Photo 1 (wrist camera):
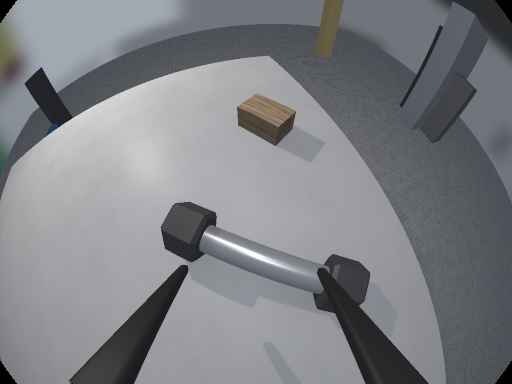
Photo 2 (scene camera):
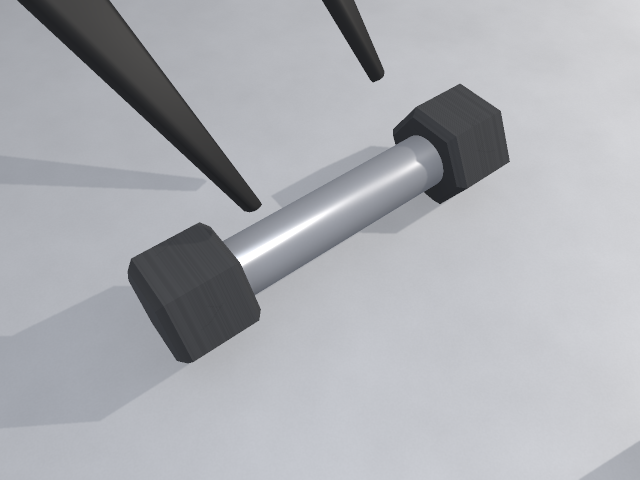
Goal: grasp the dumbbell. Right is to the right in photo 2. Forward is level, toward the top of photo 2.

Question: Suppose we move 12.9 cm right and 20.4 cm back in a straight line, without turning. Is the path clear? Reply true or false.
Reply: true
